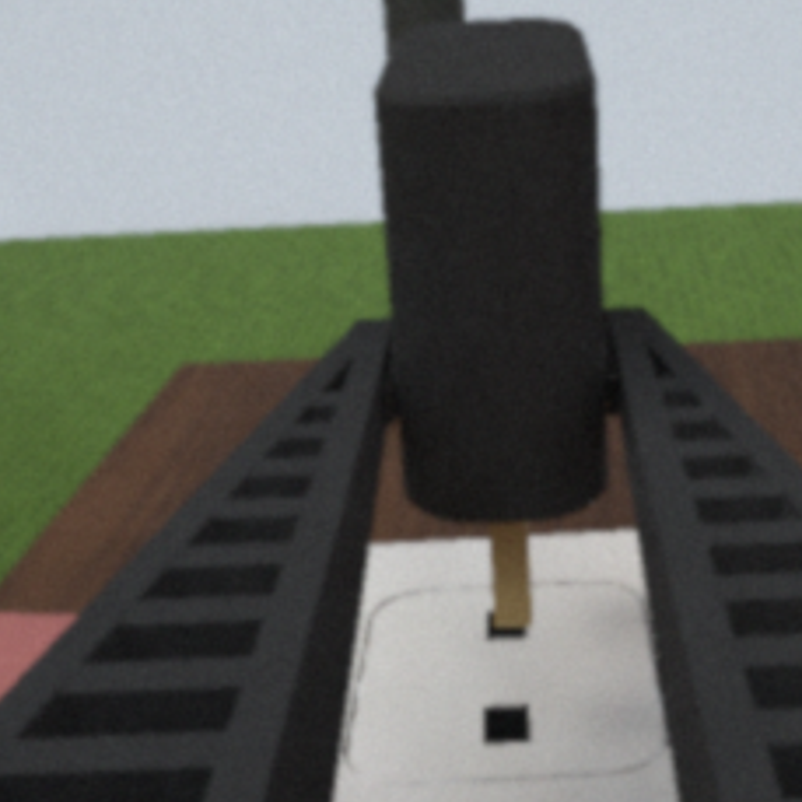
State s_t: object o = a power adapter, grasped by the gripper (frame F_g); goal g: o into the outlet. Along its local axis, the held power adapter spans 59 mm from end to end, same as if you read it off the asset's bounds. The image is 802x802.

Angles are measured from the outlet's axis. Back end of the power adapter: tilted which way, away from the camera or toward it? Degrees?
Toward the camera, 4°

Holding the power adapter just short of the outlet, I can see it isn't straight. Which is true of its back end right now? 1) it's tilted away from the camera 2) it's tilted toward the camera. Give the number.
2

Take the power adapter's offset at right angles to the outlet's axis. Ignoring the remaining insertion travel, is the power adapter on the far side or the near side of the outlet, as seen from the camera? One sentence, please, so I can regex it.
It is on the far side.

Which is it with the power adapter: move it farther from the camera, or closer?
Move it closer to the camera, 3.6 mm.

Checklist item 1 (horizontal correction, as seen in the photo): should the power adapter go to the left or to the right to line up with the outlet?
Left
